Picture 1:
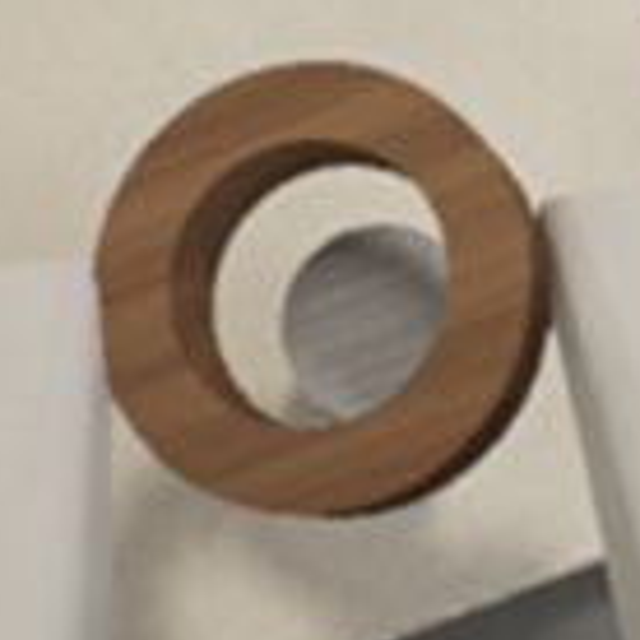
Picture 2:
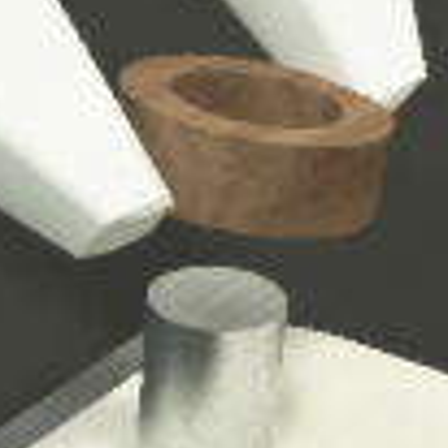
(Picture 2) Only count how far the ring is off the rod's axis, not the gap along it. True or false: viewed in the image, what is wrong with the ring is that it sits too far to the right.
True
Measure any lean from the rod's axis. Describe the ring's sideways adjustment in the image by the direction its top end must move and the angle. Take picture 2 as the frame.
Left, 6°
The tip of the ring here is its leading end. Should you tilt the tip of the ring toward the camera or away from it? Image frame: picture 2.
away
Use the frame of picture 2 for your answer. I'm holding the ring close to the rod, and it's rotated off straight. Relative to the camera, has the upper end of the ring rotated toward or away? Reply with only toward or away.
away
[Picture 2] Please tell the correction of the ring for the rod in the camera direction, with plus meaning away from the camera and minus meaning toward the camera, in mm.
-1.3 mm
